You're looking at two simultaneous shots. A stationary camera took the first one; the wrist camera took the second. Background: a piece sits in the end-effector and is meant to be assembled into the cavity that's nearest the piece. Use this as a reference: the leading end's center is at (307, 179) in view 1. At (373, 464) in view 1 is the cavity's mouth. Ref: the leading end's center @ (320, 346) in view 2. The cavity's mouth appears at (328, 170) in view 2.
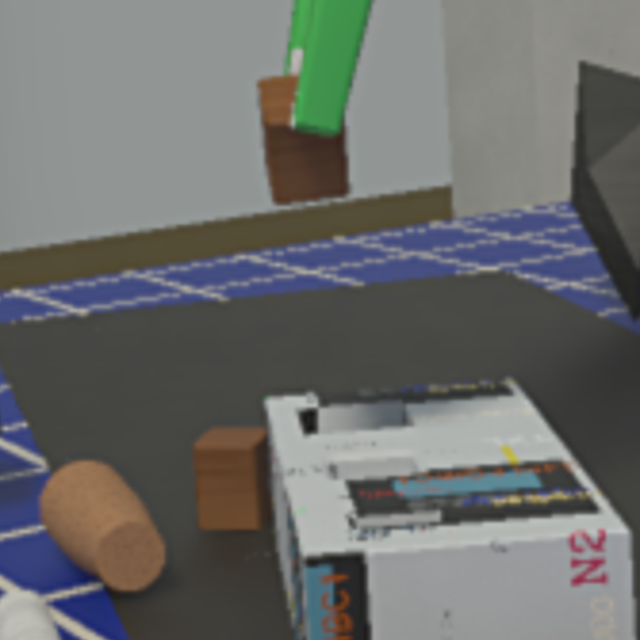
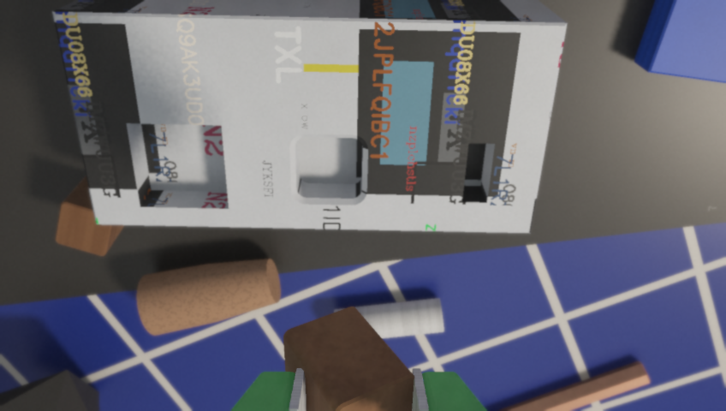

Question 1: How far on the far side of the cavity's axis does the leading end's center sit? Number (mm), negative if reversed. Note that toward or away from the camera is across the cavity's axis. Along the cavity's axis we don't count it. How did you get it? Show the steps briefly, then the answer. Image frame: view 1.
View 1: leading end at (307, 179), cavity at (373, 464)
View 2: leading end at (320, 346), cavity at (328, 170)
Let g be the gap along the axis, d the offset away from view 1's camera, and s the offset to the right in view 1
s ≈ -10.0 mm
In view 1 it looks 59.6 mm out along the axis: 0.96 g + 0.26 d = 59.6
In view 2 it looks 2.1 mm across the axis (right is positive): -1.0 d - 0.02 s = 2.1
Solving: g = 62.6 mm, d = -1.9 mm
So: -1.9

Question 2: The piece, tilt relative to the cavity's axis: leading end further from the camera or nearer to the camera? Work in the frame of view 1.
further

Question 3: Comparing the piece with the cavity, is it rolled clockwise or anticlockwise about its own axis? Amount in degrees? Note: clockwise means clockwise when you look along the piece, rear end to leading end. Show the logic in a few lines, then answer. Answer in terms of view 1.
Across its leading end, its midline runs from (270, 184) to (343, 174)
Matched to the cavity, that would run from (270, 183) to (343, 175)
So it's rolled about 1° anticlockwise
So: anticlockwise, 1°

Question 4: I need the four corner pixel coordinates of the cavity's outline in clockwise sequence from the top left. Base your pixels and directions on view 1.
(325, 456), (411, 449), (423, 472), (333, 479)

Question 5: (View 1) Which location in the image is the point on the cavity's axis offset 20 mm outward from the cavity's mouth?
(367, 372)

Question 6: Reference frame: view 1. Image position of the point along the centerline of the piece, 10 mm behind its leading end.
(304, 141)

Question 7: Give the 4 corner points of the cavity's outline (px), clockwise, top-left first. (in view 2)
(294, 138), (363, 140), (361, 201), (296, 199)

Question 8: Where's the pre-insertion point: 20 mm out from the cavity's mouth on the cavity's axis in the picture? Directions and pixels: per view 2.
(325, 204)

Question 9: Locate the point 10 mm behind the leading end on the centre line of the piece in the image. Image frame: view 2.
(344, 378)

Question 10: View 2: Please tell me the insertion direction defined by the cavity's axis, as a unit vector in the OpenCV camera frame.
[0.01, -0.48, 0.87]

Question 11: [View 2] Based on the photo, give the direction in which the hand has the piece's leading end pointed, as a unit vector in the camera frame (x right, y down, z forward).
[-0.50, -0.47, 0.73]

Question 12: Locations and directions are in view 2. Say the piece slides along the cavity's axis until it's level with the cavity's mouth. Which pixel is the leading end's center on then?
(332, 202)

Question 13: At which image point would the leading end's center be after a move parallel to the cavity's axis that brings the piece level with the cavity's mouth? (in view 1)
(326, 469)
